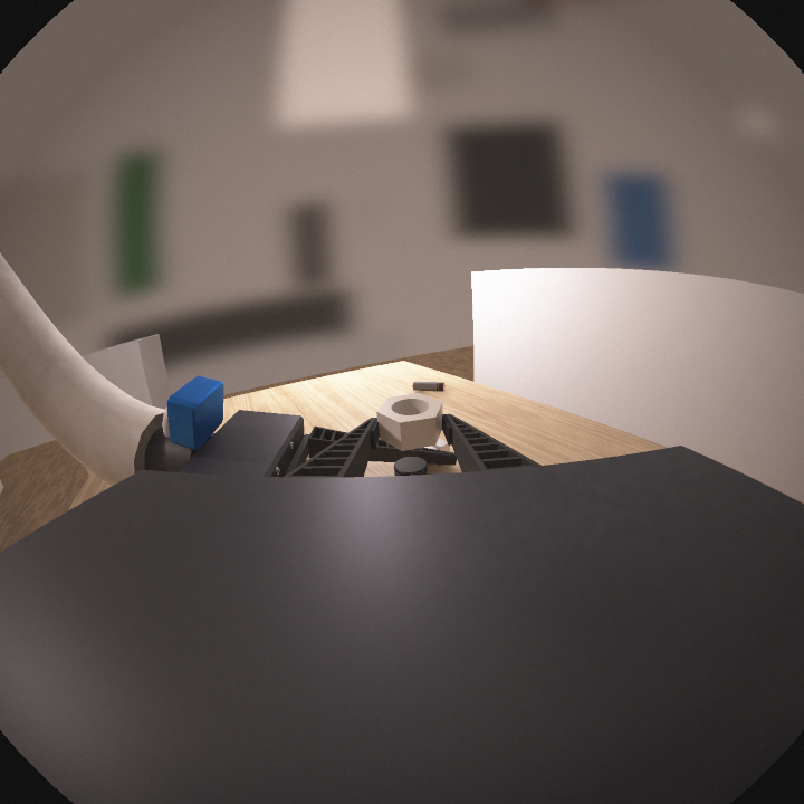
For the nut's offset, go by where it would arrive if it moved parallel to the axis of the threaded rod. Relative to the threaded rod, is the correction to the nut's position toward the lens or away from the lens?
Toward the lens

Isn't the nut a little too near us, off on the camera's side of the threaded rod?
No

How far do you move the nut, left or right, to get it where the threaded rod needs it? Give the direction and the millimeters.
1.7 mm left

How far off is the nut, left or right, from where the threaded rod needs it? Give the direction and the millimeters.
1.7 mm right

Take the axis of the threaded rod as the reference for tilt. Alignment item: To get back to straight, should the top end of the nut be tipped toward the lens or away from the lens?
The top end should be tipped 6° away from the lens.

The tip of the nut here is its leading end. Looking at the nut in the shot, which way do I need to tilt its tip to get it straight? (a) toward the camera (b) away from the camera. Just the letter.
a

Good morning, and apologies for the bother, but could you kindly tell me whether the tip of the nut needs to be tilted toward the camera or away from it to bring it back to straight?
Toward
